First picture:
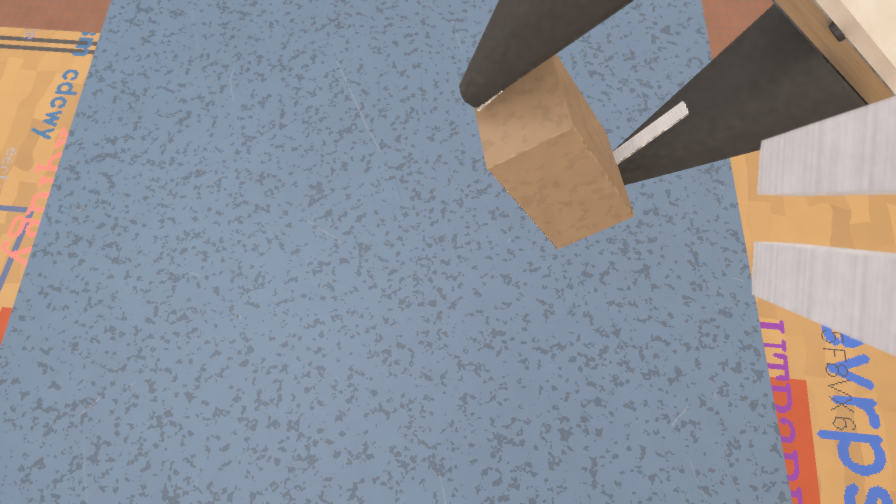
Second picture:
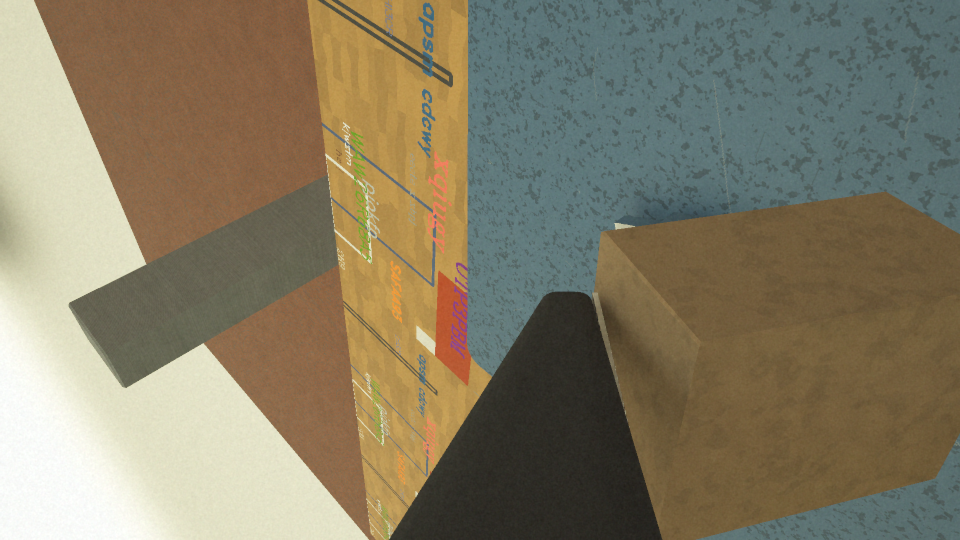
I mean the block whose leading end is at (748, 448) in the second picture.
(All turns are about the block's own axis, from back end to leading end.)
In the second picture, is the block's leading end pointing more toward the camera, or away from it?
away
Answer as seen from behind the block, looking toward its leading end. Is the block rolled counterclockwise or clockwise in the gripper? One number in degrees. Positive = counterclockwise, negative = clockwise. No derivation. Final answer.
16
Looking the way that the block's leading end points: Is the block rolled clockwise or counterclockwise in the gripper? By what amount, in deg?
counterclockwise, 16°
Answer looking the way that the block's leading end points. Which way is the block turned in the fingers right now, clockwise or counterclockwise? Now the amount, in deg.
counterclockwise, 16°
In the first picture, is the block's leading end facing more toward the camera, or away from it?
toward
